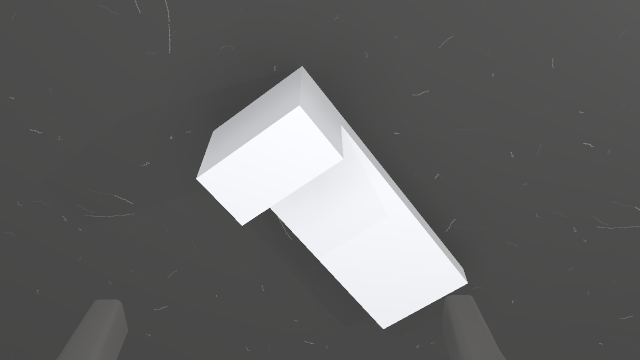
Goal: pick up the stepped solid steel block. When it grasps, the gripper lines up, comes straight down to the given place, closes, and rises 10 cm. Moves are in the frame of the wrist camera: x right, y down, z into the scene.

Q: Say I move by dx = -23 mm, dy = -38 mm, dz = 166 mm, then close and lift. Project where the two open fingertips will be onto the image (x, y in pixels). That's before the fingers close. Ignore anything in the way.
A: [185, 168] and [330, 166]

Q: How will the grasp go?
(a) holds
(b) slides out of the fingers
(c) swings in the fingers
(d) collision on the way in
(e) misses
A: d

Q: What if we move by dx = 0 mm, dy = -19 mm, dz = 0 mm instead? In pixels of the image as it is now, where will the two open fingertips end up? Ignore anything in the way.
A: [125, 233] and [442, 229]

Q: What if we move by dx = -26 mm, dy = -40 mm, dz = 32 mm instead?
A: [71, 150] and [329, 147]
